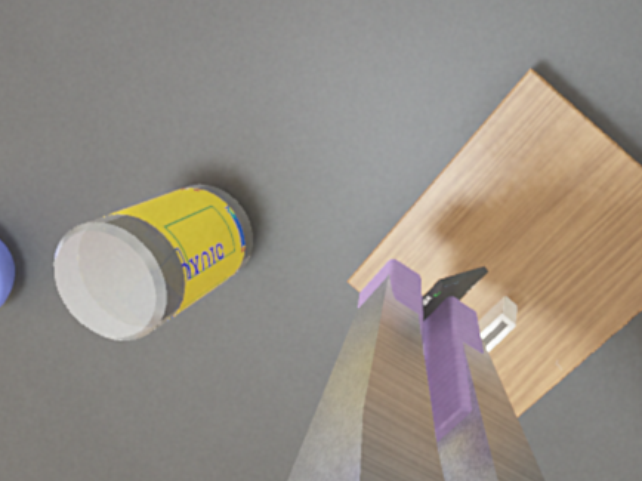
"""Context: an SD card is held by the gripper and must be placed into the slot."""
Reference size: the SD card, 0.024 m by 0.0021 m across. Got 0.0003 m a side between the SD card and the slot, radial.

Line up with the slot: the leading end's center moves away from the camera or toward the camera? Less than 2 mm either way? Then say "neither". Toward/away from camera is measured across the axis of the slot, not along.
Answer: Away
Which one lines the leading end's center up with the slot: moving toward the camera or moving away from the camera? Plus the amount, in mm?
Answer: Away, 17.2 mm
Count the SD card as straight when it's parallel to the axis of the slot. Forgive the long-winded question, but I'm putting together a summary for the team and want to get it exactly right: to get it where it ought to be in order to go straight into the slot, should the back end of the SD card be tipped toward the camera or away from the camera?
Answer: Away
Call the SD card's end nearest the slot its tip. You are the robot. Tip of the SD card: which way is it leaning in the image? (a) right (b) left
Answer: a
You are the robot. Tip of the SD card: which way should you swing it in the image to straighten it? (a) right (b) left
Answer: b
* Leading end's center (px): (459, 296)
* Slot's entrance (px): (479, 348)
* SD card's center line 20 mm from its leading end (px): (430, 307)
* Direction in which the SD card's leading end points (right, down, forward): [0.43, -0.04, 0.90]
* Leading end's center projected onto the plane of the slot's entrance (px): (462, 289)
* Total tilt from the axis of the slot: 20 degrees
